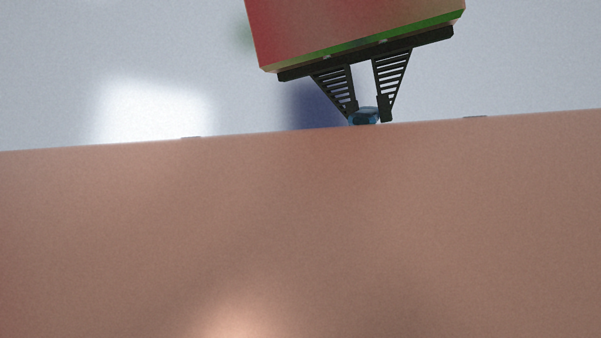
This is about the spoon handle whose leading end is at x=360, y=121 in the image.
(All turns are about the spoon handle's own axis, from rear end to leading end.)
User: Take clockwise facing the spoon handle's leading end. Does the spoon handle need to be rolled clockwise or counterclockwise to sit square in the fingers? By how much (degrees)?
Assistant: Counterclockwise, 19 deg

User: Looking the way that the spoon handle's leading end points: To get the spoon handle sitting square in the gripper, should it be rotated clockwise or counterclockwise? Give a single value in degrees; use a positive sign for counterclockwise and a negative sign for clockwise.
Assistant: -19

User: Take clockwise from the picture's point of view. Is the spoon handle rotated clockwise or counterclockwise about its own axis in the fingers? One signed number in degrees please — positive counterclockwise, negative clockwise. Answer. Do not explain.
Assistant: -19
